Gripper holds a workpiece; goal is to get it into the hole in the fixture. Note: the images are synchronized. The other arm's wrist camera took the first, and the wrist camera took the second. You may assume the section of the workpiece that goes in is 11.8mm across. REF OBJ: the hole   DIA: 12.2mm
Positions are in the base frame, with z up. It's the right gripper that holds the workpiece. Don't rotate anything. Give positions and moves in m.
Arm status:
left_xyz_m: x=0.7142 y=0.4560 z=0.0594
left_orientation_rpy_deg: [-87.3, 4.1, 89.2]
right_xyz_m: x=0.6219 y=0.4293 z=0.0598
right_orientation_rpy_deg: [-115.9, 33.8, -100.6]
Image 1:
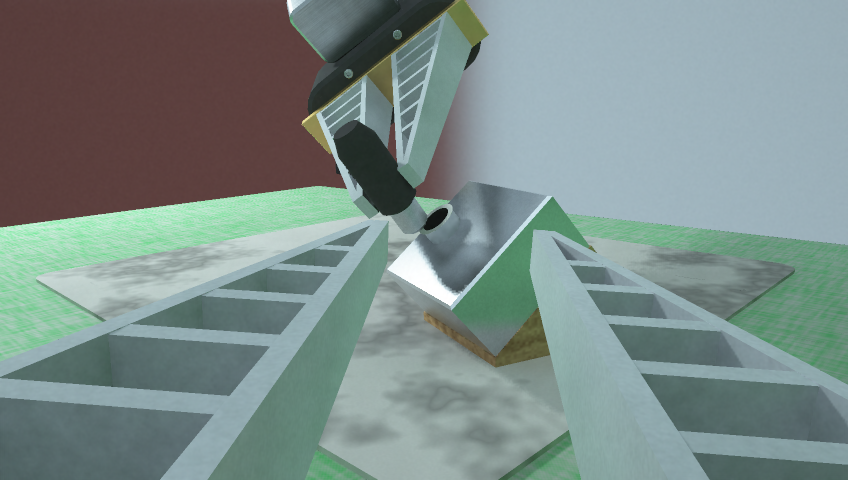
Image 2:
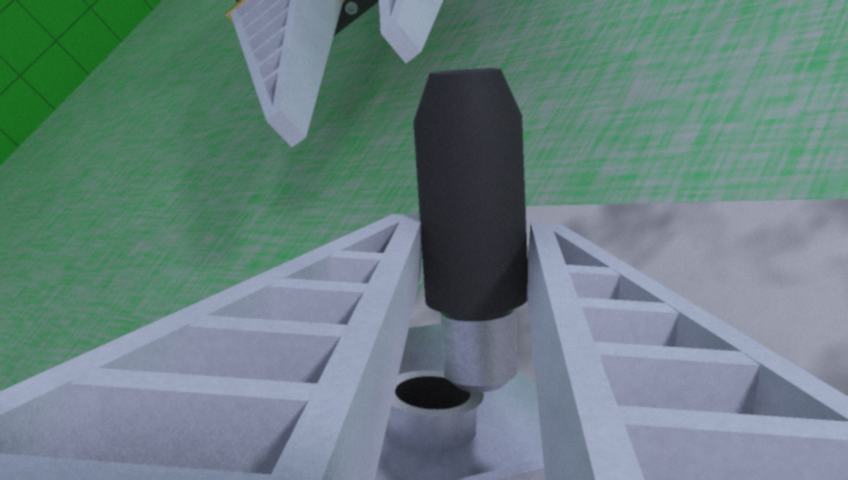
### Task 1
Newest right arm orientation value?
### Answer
[-115.9, 33.8, -100.6]
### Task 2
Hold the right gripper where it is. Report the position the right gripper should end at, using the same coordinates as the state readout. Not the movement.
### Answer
x=0.6219 y=0.4293 z=0.0598
